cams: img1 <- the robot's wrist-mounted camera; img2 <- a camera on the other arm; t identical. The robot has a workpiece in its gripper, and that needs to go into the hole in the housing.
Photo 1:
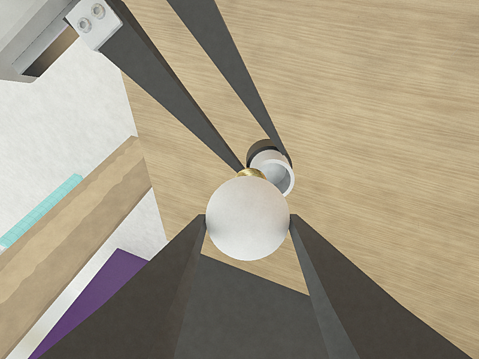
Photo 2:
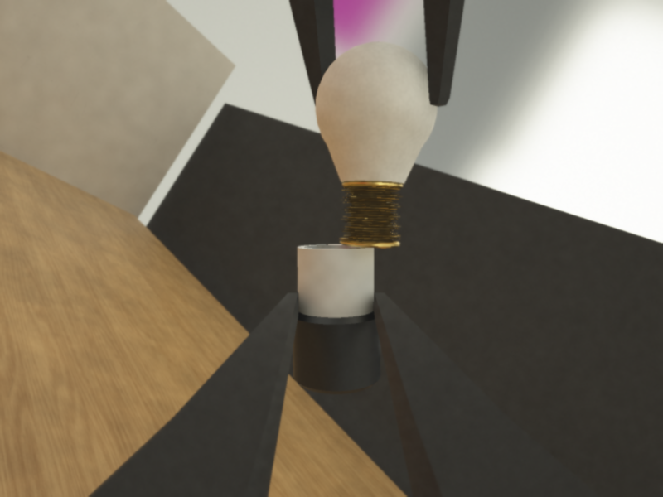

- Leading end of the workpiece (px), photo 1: (250, 183)
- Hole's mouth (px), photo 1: (272, 180)
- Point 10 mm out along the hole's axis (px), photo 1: (274, 189)
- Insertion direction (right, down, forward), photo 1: [0.01, -0.34, 0.94]
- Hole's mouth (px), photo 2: (335, 246)
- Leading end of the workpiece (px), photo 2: (369, 245)
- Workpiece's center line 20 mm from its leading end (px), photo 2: (373, 155)
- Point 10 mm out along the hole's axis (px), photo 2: (334, 204)
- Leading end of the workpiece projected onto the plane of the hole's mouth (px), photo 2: (369, 247)
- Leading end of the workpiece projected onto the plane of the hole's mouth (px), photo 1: (250, 182)
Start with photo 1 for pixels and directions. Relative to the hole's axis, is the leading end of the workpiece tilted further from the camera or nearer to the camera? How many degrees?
0°
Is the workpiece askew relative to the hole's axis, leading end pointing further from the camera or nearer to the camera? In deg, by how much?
0°
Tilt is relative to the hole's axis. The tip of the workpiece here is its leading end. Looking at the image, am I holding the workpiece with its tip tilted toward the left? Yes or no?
No
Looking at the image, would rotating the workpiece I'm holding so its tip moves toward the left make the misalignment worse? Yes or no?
No
